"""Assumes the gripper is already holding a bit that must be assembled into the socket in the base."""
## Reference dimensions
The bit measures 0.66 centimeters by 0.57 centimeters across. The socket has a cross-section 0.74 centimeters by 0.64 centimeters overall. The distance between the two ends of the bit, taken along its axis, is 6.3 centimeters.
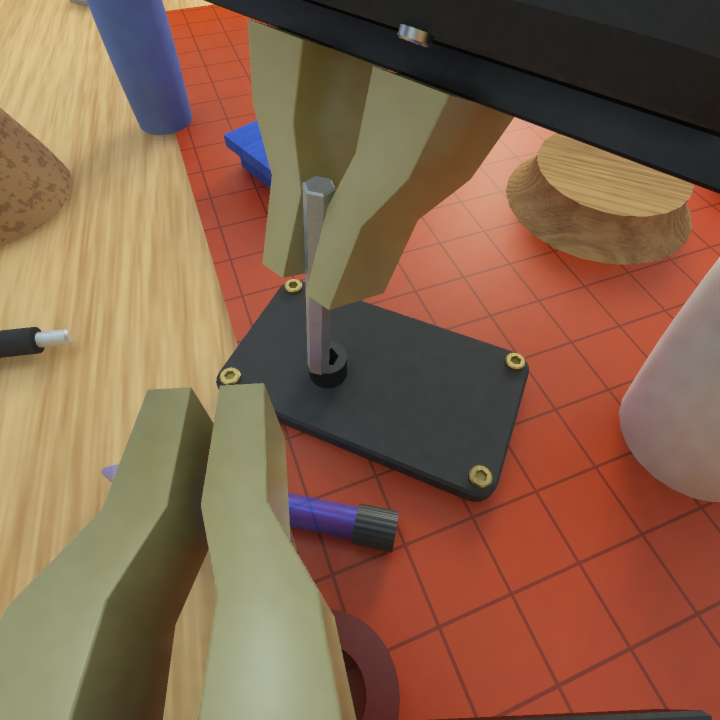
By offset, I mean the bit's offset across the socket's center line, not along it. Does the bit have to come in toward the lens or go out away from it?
out
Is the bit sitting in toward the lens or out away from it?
in
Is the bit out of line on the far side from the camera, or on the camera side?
On the camera side, 5.5 mm.
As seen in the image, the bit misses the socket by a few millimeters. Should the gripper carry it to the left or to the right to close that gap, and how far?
To the right, 3.0 mm
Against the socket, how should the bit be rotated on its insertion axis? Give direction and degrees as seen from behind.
Anticlockwise 19°
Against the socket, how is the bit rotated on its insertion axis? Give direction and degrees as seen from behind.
Clockwise 19°
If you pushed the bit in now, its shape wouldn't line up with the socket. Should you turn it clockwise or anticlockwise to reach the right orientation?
Turn it anticlockwise.
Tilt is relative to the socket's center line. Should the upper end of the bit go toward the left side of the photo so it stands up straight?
Yes
